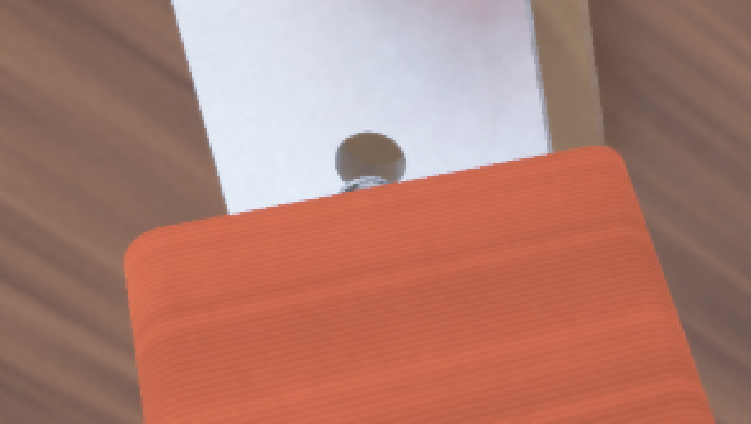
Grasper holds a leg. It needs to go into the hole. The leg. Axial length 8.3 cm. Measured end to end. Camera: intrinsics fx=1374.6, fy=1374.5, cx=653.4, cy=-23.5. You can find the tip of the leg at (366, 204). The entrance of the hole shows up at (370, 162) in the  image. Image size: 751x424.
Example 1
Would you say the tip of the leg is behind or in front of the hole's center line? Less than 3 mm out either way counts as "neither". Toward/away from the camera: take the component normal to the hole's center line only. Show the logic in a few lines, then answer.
Tip at (366, 204), hole at (370, 162)
Gap along the axis ≈ 14.8 mm
Pushed straight in, it lands at (387, 117)
Its miss has a component of 47.8 px toward the viewer
Scale that way ≈ 8.93 px/mm
Offset = 47.8 / 8.93 = 5.4 mm
Answer: in front
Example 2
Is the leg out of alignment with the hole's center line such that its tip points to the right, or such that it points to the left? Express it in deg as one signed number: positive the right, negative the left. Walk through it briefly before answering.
Tip at (366, 204)
20 mm back along its center line: (401, 355)
If it were straight, that would be at (327, 358)
The difference has a component of 71.4 px to the right
At about 13.84 px/mm, that's 71.4 / 13.84 = 5.2 mm
Its rear end leans asin(5.2 / 20) = 15° that way, so its tip points to the left
Answer: -15
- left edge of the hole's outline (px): (334, 154)
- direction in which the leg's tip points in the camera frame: [-0.31, -0.41, 0.86]
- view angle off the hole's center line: 33 deg
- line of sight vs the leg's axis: 34 deg
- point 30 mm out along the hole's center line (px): (316, 370)
